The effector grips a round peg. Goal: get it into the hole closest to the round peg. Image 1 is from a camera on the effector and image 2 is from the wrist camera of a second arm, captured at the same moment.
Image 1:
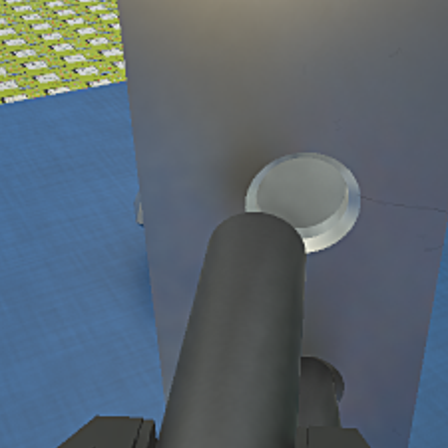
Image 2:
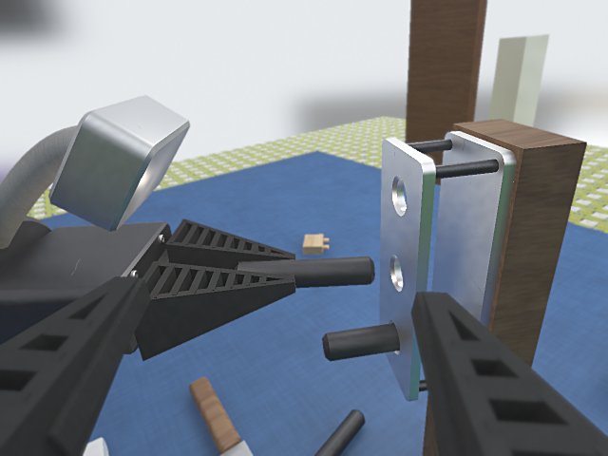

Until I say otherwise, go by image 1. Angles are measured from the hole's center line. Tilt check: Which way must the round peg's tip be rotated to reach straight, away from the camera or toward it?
The tip must be rotated 2° toward the camera.
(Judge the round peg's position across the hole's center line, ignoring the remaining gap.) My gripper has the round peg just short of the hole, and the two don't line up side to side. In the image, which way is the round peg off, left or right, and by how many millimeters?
Left, 7 mm
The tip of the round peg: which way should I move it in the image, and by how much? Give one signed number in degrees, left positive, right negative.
7°
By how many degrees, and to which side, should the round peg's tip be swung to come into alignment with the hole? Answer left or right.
7 degrees, left
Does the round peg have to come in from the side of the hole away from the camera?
Yes
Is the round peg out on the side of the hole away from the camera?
Yes
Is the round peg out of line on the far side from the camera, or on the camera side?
On the far side from the camera, 1 mm.
